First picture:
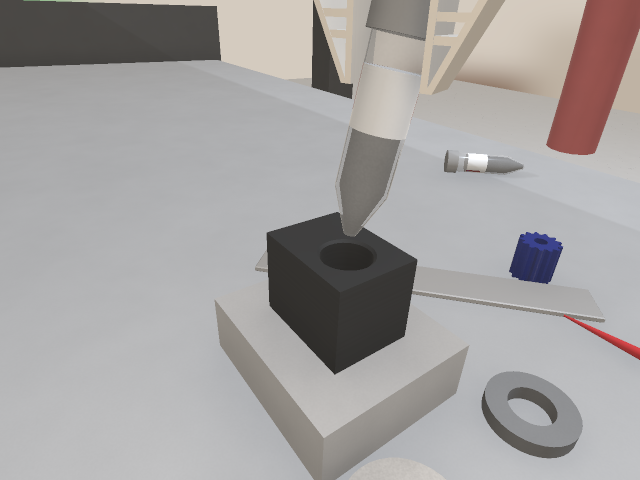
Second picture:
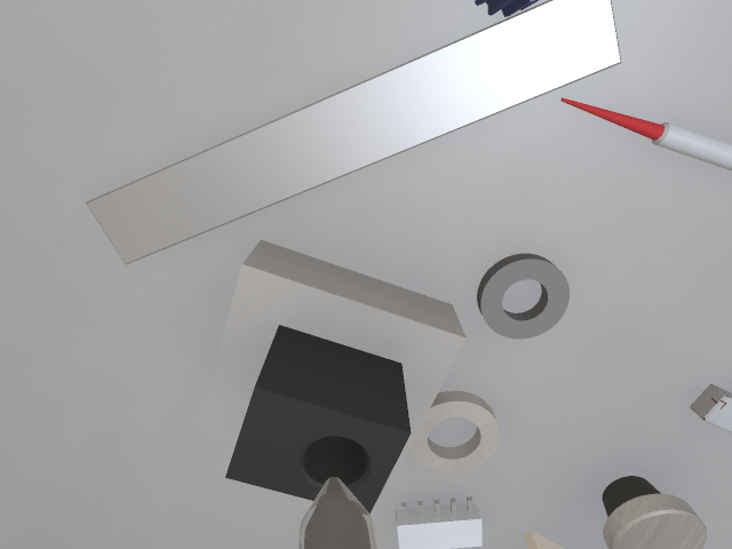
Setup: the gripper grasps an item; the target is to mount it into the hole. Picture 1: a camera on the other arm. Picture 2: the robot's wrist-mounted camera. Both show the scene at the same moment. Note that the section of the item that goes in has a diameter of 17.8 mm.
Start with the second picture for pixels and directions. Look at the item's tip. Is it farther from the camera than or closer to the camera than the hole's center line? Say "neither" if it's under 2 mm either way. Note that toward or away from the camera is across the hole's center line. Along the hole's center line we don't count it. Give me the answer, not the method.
neither

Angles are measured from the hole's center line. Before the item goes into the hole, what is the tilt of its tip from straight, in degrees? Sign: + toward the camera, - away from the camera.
-9°

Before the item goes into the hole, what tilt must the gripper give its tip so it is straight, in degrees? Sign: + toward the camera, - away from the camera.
+9°
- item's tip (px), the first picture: (349, 233)
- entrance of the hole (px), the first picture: (346, 253)
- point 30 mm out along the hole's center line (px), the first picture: (352, 172)
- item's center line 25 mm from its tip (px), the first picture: (368, 164)
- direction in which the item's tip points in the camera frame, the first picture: [-0.20, 0.87, 0.44]
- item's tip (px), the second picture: (333, 483)
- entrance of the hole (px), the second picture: (335, 464)
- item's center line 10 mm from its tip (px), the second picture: (335, 511)
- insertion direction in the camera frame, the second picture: [0.00, -0.37, 0.93]
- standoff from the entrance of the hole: 7.8 mm
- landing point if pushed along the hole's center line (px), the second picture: (335, 462)
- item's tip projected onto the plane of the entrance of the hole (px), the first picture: (348, 252)

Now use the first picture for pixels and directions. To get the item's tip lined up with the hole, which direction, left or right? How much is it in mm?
0.5 mm left
